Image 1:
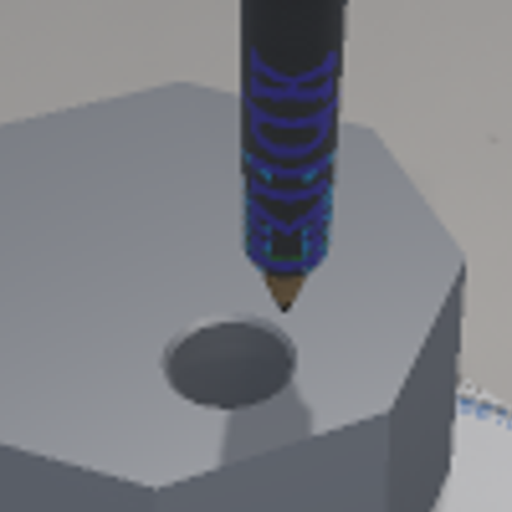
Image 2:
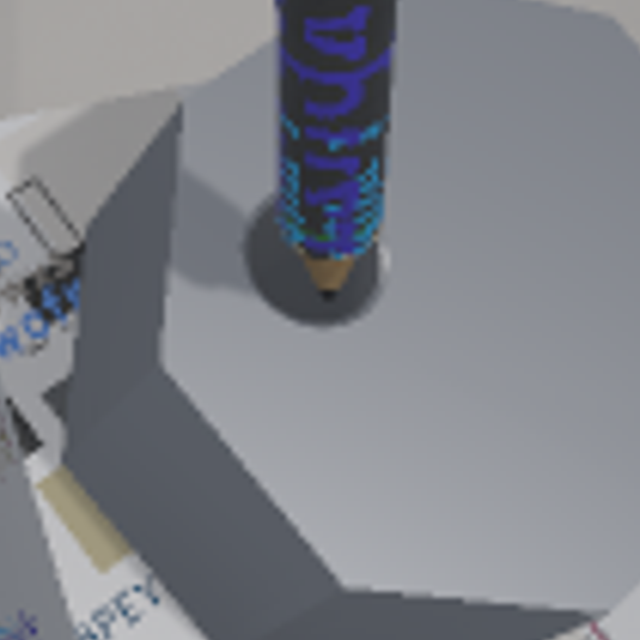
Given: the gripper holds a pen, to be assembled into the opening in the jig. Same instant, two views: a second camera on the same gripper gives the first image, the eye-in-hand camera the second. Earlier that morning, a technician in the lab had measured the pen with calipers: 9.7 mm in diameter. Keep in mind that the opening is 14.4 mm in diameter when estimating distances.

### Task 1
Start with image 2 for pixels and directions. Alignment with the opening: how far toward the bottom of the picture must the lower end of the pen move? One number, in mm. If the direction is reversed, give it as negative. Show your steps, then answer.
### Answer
Leading end at [328, 297], opening at [317, 254]
Gap along the axis ≈ 6.2 mm
Pushed straight in, it lands at [308, 315]
Its miss has a component of 61.7 px toward the bottom of the picture
Scale that way ≈ 9.12 px/mm
Offset = 61.7 / 9.12 = 6.8 mm
Answer: -6.8

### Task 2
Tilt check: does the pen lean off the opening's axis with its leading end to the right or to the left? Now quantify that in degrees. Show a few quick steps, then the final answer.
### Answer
Leading end at [328, 297]
50 mm back along its center line: [335, 30]
If it were straight, that would be at [528, 116]
The difference has a component of 185.7 px to the left
At about 11.52 px/mm, that's 185.7 / 11.52 = 16.1 mm
Its back end leans asin(16.1 / 50) = 19° that way, so its leading end points to the right
Answer: right, 19°

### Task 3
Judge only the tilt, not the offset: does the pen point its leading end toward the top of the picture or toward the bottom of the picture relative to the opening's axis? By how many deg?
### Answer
down, 7°
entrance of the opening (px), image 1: [230, 359]
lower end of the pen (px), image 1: [284, 309]
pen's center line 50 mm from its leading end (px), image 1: [291, 83]
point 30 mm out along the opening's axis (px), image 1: [225, 167]
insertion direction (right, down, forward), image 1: [-0.08, 0.79, 0.61]
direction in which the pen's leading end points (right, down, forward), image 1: [-0.13, 0.53, 0.84]
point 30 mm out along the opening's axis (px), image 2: [422, 153]
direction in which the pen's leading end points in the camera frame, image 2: [-0.13, 0.53, 0.84]
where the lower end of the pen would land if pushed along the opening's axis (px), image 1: [284, 346]
